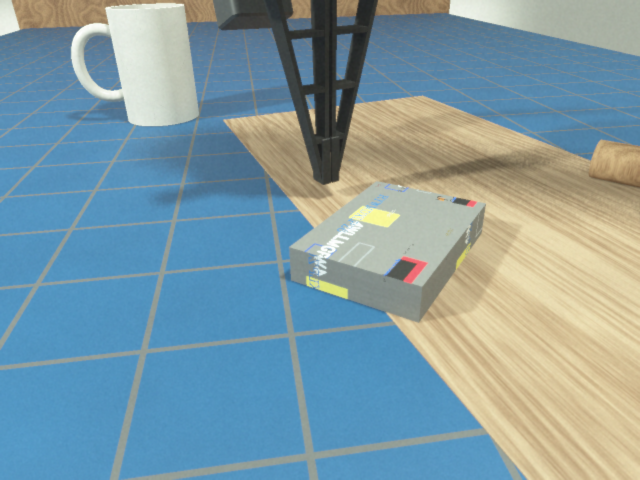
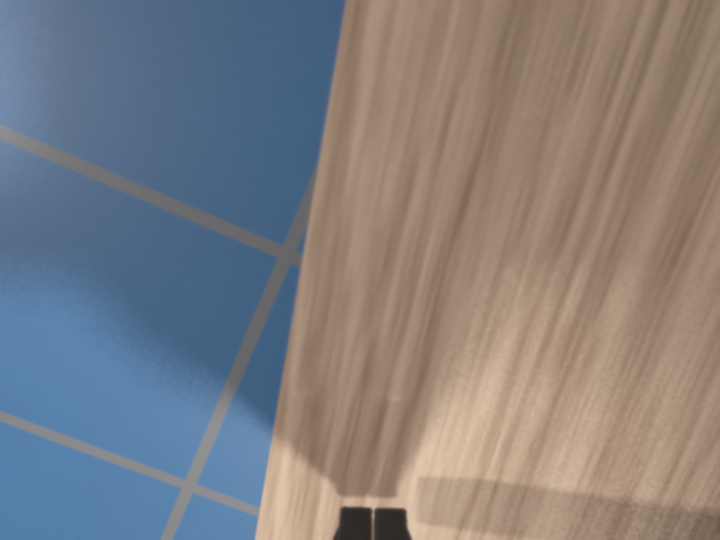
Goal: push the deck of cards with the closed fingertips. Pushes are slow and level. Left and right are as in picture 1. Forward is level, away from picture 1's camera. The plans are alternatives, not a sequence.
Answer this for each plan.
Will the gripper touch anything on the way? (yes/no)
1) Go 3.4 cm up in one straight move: no
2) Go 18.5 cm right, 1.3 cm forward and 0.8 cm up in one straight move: yes
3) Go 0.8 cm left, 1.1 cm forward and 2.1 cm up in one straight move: no
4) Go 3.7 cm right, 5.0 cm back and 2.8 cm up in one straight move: no
